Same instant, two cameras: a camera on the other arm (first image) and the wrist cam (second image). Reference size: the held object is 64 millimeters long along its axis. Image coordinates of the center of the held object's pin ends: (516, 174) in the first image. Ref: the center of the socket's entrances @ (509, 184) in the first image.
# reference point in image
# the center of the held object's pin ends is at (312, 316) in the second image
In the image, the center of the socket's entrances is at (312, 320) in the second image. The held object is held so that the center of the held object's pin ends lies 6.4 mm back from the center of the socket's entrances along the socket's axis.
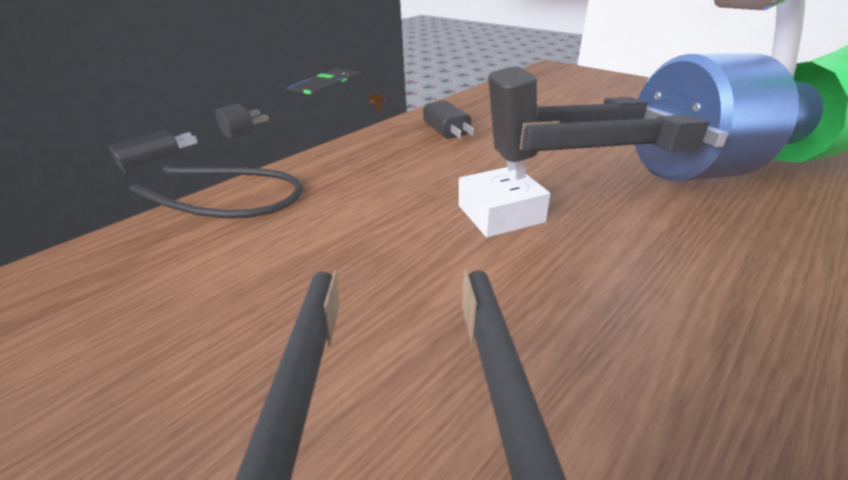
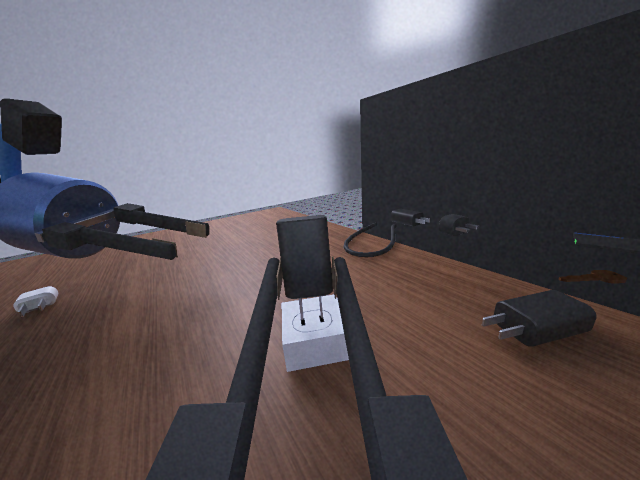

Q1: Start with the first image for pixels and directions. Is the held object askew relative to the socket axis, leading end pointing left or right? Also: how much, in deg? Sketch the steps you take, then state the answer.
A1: Leading end at (516, 174)
50 mm back along its center line: (512, 100)
If it were straight, that would be at (525, 97)
The difference has a component of 11.8 px left
At about 1.76 px/mm, that's 11.8 / 1.76 = 6.7 mm
Its top leans asin(6.7 / 50) = 8° that way, so its leading end points right
=> 8° right
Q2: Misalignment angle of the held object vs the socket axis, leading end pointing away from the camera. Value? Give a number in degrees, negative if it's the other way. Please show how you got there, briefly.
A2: Leading end at (516, 174)
50 mm back along its center line: (512, 100)
If it were straight, that would be at (525, 97)
The difference has a component of 2.1 px closer to the camera
At about 0.56 px/mm, that's 2.1 / 0.56 = 3.8 mm
Its top leans asin(3.8 / 50) = 4° that way, so its leading end points farther from the camera
=> 4
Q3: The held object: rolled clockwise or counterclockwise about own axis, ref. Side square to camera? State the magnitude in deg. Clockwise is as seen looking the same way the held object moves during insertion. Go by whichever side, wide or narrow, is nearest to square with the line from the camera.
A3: 23° counterclockwise
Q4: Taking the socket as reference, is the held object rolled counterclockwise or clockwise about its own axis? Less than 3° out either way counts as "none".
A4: clockwise
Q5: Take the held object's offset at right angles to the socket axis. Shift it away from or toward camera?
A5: Toward
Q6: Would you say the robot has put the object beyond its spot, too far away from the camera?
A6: Yes
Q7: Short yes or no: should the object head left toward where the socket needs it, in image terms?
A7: Yes
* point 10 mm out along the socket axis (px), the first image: (511, 170)
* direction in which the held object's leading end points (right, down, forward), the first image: [0.18, 0.76, 0.62]
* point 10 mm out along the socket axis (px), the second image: (311, 307)
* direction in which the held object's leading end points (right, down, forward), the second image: [0.09, 0.98, 0.19]
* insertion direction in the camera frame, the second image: [0.08, 0.94, 0.34]
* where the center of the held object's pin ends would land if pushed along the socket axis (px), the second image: (312, 324)
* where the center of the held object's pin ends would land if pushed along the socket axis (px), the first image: (515, 183)
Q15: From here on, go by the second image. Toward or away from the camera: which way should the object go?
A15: Away from the camera
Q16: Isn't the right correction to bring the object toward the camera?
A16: No
